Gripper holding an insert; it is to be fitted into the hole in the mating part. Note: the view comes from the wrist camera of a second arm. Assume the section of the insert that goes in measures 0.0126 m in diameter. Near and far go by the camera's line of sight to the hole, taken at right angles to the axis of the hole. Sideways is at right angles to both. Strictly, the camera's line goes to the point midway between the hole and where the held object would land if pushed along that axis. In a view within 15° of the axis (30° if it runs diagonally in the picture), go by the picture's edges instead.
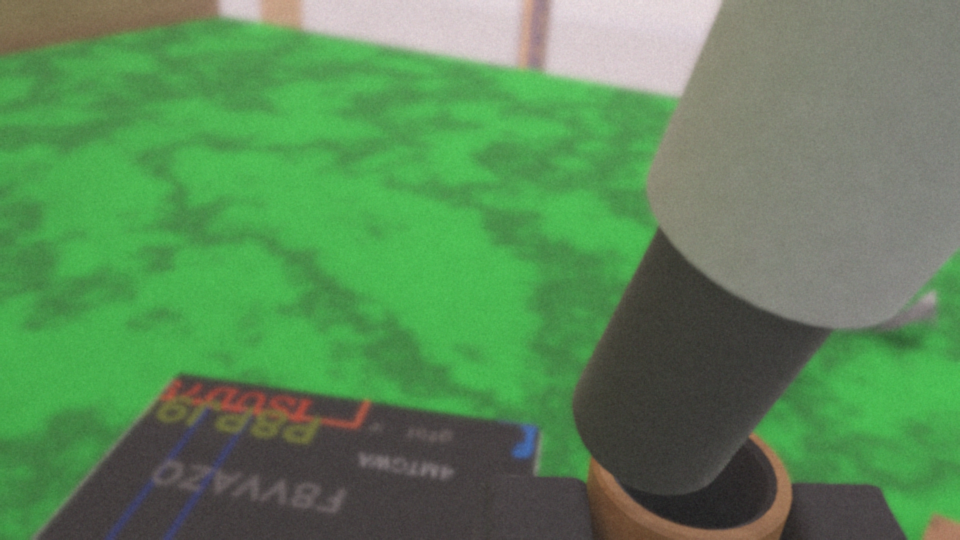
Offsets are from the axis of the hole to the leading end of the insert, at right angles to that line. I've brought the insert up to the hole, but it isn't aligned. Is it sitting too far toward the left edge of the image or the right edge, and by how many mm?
The left edge, 4.2 mm
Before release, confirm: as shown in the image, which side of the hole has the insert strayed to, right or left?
Left
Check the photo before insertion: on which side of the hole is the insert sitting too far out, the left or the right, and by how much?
The left, 4.2 mm
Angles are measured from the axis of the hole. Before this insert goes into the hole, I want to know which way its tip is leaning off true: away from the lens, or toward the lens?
Away from the lens
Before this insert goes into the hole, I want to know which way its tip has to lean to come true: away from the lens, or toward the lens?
Toward the lens
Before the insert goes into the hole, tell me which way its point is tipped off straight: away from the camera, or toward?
Away
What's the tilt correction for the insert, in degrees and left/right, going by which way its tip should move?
14° right
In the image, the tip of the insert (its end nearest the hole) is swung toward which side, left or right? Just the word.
left
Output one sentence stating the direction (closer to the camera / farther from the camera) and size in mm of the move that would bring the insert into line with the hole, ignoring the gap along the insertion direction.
Move it 7.9 mm farther from the camera.
